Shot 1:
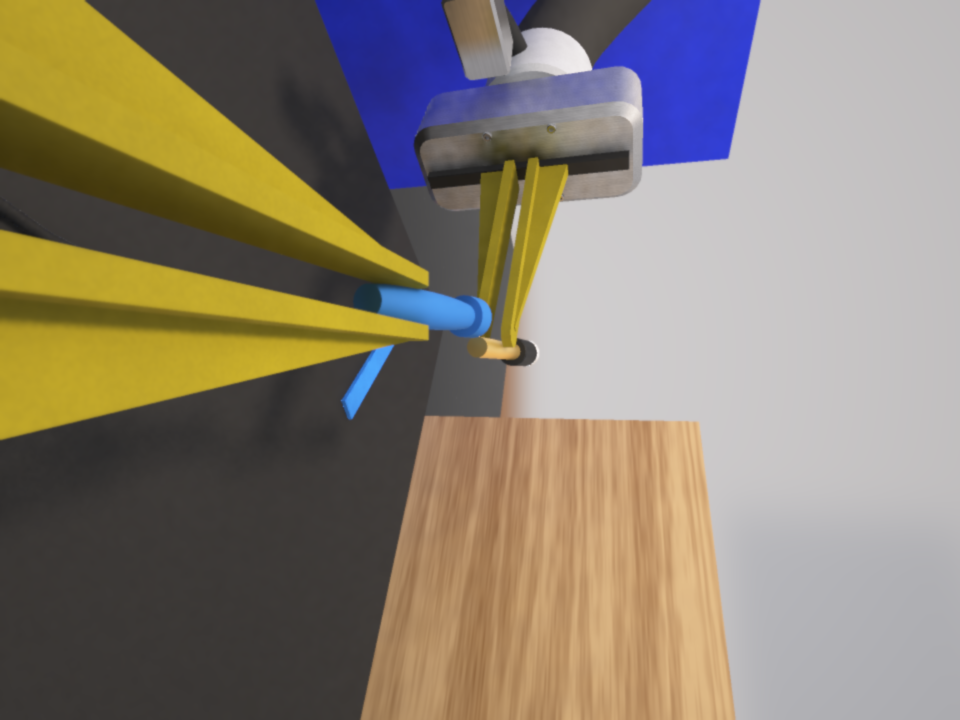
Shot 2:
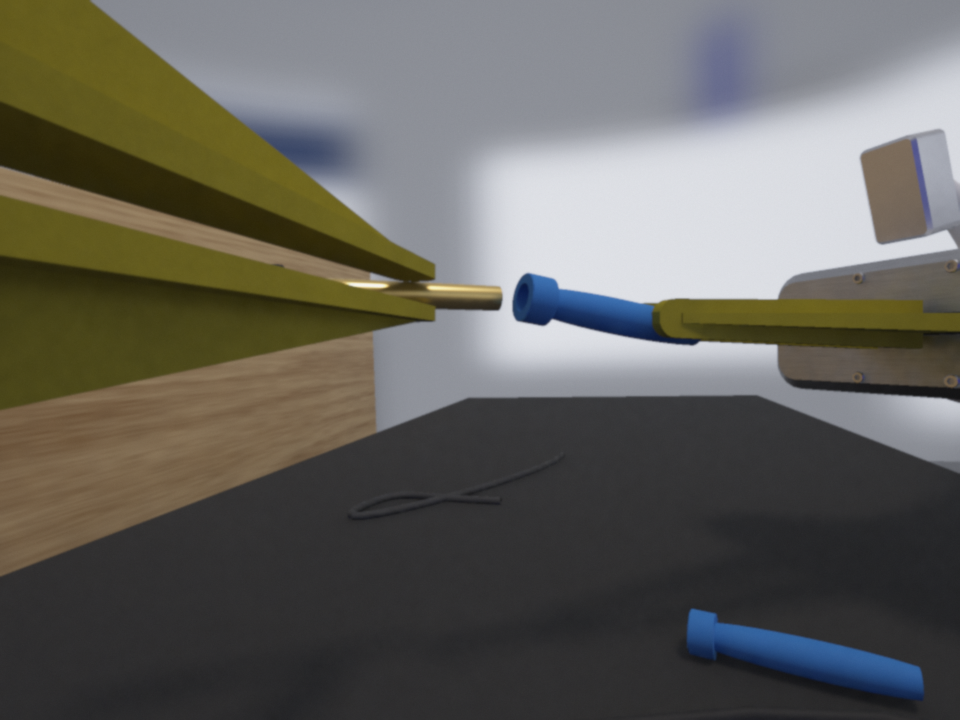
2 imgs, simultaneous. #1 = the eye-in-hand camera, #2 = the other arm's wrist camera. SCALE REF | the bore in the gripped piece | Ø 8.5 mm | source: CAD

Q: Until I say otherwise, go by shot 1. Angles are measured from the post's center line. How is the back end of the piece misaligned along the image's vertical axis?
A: Tilted down

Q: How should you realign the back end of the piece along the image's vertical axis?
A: Tilt it up

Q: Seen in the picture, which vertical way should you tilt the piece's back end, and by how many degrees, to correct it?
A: Up, 3°

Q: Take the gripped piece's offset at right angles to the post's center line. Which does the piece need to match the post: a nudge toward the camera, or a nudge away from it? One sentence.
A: It needs a nudge toward the camera.

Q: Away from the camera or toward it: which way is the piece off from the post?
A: away

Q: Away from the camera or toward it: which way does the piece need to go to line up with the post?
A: toward

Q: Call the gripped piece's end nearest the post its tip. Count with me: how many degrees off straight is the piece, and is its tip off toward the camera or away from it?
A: 8 degrees, toward the camera.

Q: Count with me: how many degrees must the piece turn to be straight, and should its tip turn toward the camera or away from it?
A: 8 degrees, away from the camera.

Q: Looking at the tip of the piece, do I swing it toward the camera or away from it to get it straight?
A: Away

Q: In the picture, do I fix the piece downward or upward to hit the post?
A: Fix it downward in the picture.

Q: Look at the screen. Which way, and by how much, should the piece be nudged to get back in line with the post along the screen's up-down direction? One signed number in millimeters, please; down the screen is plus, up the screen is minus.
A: +10.2 mm
